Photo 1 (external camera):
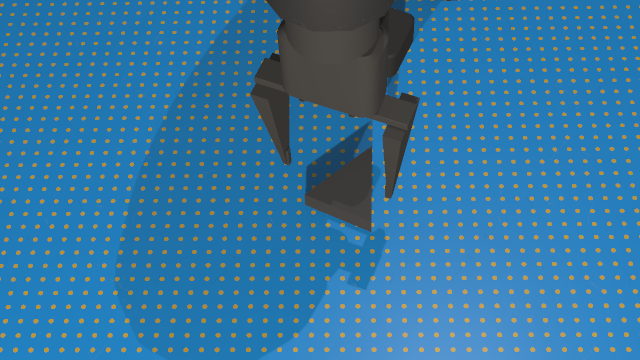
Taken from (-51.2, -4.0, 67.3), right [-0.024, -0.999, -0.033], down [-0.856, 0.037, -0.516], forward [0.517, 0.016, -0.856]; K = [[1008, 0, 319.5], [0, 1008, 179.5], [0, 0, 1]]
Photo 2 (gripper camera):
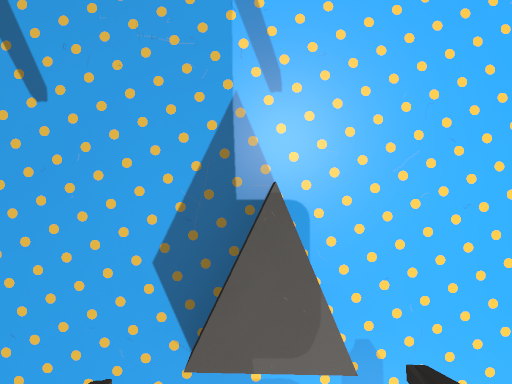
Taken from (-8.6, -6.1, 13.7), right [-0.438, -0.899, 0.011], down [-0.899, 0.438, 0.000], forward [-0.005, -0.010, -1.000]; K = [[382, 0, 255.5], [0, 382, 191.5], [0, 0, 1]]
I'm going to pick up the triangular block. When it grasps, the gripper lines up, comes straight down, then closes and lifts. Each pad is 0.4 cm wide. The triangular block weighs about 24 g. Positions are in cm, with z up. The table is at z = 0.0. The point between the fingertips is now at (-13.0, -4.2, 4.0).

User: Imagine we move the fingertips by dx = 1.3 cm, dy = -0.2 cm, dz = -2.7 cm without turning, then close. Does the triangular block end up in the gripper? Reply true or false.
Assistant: true

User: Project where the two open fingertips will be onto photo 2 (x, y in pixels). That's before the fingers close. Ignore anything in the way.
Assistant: (131, 306) and (360, 295)

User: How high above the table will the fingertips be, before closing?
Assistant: 1.2 cm

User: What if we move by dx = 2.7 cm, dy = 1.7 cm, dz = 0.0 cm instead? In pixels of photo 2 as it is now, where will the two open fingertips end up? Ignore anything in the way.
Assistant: (6, 322) and (301, 308)

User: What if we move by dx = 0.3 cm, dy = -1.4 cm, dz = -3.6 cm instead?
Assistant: (181, 307) and (394, 297)

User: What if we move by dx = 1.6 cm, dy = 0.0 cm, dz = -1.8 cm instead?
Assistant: (111, 308) and (359, 297)

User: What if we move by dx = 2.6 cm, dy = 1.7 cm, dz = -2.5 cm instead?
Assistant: (58, 297) and (293, 286)
